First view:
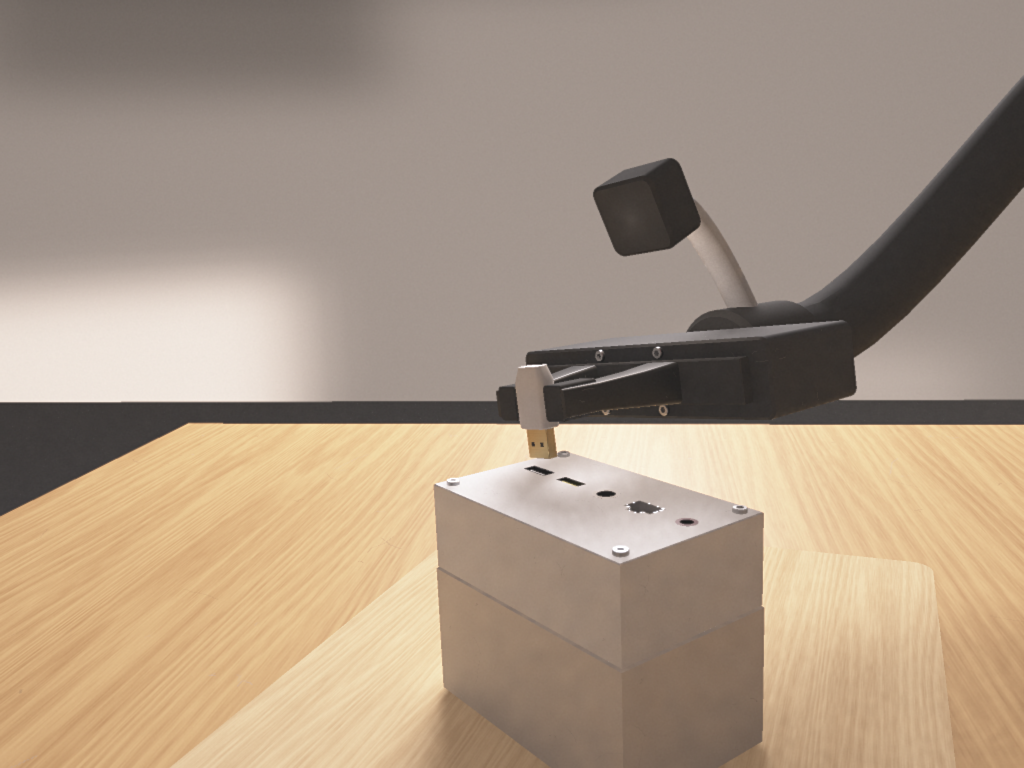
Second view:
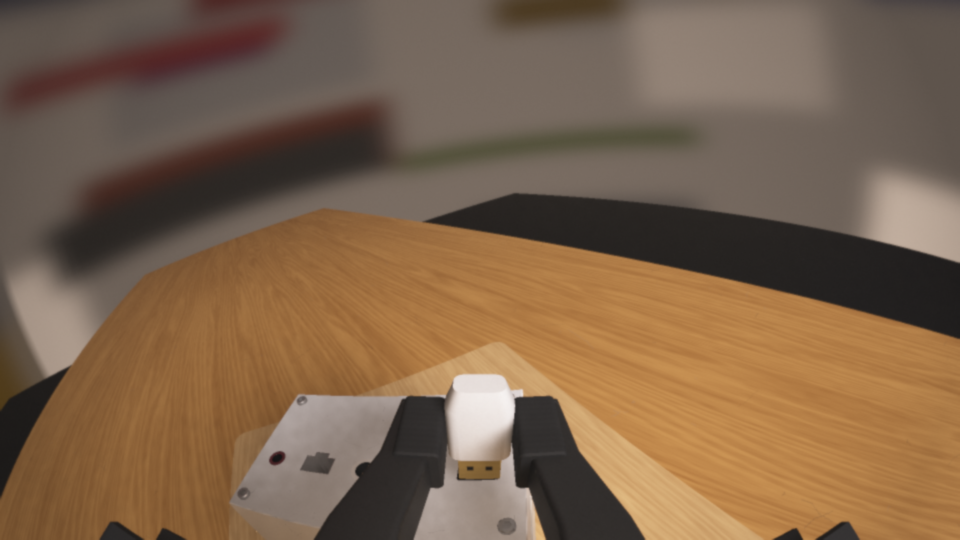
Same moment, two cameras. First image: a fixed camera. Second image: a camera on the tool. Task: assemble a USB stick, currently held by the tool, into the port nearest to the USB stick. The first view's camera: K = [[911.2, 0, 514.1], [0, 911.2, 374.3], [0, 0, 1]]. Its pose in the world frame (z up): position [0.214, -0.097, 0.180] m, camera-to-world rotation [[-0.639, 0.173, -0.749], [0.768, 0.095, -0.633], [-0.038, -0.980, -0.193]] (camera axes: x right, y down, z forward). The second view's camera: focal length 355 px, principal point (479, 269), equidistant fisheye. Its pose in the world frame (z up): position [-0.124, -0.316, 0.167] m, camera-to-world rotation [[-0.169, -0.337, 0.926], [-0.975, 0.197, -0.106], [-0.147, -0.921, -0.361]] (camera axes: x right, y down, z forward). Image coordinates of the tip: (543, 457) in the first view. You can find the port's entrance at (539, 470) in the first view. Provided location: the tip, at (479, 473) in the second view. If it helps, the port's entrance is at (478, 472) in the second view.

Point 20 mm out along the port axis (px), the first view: (537, 421)
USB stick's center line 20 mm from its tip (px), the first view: (537, 407)
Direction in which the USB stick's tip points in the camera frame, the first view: [0.12, 0.99, 0.07]
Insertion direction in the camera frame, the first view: [0.04, 0.98, 0.19]
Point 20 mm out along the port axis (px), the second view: (467, 432)
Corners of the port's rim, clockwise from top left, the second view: (459, 467), (498, 465), (498, 478), (457, 479)
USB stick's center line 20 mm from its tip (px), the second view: (479, 430)
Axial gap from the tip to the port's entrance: 4.4 mm
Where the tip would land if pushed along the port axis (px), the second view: (481, 481)
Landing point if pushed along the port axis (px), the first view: (543, 468)
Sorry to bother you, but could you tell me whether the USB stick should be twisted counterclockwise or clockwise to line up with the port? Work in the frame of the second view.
Clockwise
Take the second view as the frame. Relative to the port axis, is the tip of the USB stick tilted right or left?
Left
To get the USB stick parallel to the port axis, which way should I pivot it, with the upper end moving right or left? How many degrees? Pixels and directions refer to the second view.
8 degrees left
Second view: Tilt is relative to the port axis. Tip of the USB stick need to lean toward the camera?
Yes
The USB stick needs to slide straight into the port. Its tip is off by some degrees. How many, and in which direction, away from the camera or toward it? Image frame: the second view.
2 degrees, away from the camera.
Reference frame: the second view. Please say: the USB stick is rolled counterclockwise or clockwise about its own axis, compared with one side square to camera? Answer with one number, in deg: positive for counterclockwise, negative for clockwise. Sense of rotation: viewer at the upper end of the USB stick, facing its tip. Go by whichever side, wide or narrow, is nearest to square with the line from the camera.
0
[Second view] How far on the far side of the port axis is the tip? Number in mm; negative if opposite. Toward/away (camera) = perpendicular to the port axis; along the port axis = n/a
-3.6
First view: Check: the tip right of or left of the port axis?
Right
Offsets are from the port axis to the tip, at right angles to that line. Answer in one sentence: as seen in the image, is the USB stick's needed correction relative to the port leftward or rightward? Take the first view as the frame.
Its needed correction is leftward.
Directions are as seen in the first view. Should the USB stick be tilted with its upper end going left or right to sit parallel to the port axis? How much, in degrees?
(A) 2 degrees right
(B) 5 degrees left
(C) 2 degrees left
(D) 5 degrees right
D
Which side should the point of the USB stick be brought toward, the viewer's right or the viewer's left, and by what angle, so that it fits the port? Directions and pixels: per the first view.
The viewer's left, 5°
